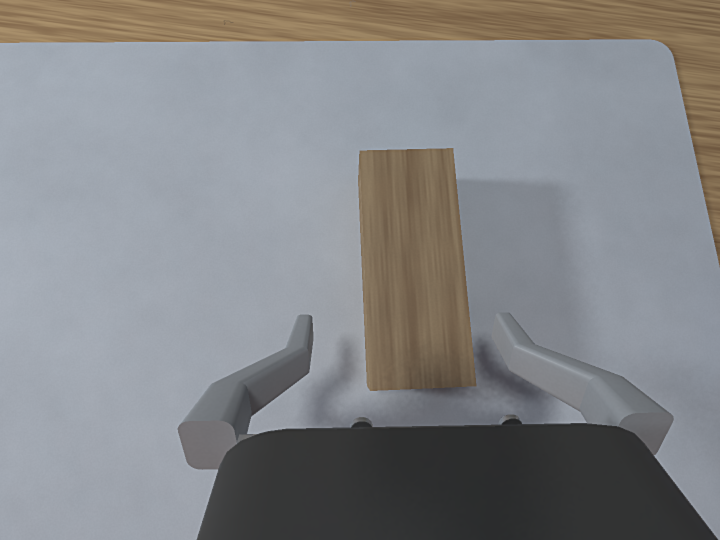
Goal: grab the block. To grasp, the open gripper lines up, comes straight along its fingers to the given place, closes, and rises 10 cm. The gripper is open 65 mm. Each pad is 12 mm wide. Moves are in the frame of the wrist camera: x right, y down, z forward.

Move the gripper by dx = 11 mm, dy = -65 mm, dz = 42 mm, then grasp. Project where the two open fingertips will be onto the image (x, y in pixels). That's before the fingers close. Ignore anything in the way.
[346, 173] and [487, 173]

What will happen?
The fingers miss it, and close on air.

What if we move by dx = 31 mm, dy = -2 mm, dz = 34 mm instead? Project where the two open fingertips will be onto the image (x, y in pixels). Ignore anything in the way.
[391, 313] and [537, 311]

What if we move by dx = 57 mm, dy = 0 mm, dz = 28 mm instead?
[454, 318] and [604, 317]

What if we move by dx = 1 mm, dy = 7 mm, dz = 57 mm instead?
[328, 325] and [458, 323]

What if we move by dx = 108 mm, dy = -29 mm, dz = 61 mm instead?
[539, 253] and [664, 252]

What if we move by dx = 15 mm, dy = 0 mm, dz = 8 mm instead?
[354, 325] and [524, 323]

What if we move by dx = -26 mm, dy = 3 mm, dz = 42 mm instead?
[266, 320] and [408, 319]

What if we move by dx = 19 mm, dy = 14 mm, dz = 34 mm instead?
[365, 349] and [512, 347]

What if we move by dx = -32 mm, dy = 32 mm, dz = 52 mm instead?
[258, 379] and [392, 377]
